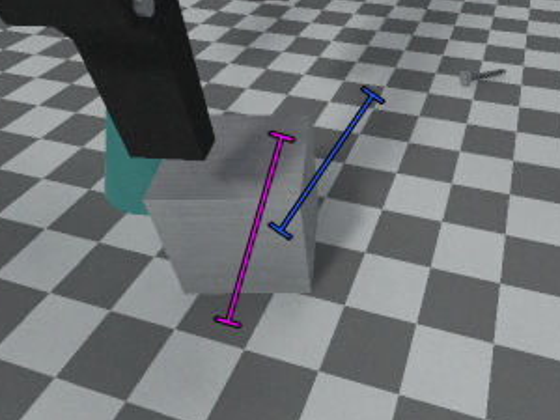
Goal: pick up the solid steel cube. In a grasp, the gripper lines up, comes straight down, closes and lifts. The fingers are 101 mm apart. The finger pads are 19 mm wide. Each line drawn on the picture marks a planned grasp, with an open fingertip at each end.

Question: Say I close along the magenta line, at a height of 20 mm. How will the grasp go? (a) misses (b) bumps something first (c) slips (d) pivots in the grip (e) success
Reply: e
